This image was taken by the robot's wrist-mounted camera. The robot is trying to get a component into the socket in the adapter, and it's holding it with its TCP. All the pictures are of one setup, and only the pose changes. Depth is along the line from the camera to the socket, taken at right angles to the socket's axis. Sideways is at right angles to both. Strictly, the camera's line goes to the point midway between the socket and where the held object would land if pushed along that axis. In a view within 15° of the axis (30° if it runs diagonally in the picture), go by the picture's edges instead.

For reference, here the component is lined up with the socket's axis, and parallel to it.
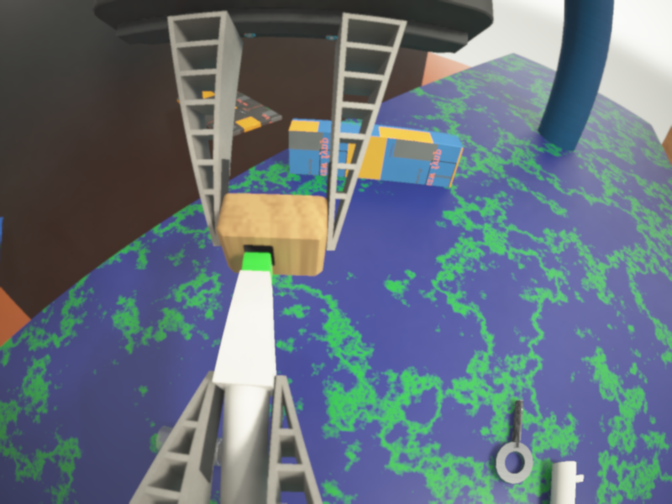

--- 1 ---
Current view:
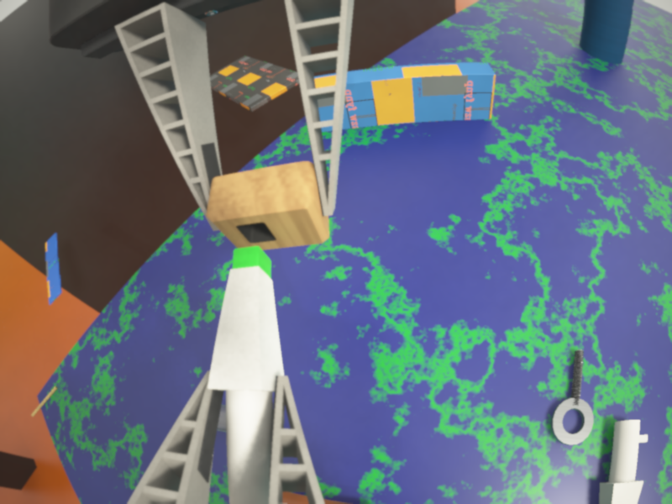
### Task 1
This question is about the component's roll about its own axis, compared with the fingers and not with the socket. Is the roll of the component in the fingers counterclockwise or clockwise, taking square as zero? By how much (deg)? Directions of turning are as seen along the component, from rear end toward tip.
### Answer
15.0° counterclockwise
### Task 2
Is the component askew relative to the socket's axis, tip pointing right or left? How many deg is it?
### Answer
0.3° left
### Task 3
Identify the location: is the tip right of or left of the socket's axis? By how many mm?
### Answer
1 mm left

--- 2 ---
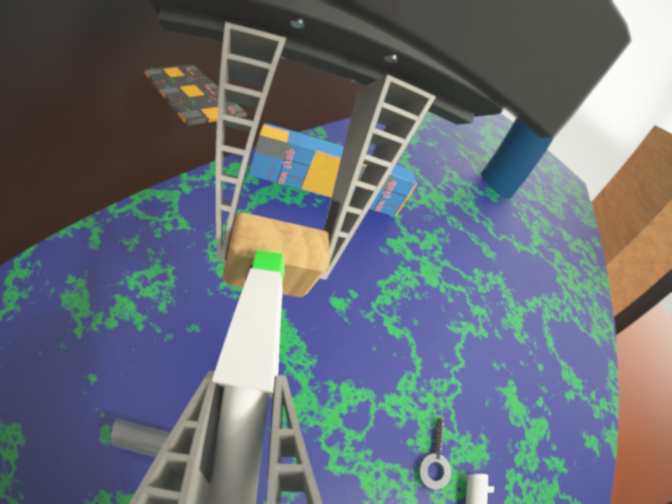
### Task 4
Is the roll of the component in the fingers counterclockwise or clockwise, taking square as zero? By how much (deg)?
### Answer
0.2° counterclockwise
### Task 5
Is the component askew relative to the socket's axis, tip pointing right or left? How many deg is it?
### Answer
5.5° right
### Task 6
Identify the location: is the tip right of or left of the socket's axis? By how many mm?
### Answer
3 mm right

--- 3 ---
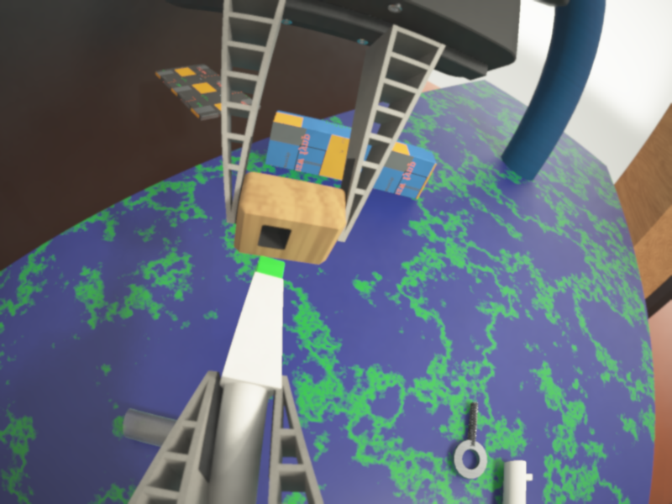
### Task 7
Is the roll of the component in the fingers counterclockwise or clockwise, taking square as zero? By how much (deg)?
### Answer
16.1° clockwise
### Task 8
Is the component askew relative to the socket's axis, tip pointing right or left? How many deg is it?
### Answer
5.2° right
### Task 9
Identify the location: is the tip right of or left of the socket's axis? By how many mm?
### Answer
1 mm left

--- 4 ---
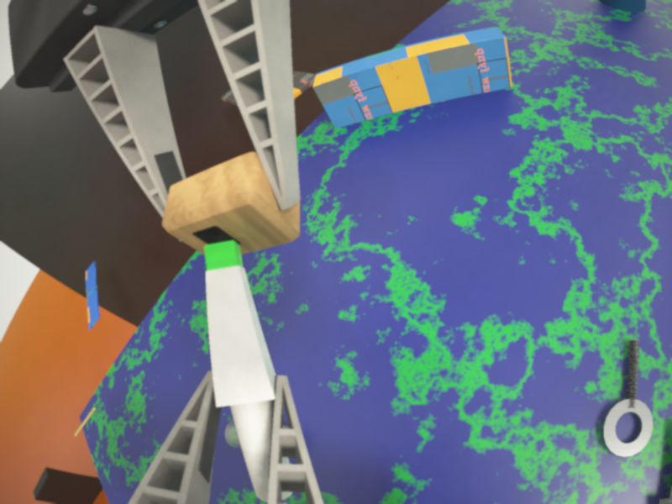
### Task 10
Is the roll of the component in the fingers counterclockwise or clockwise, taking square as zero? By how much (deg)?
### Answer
2.8° clockwise
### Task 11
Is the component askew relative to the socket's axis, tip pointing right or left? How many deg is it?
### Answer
13.7° left
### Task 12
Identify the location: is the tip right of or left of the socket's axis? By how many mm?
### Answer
2 mm right
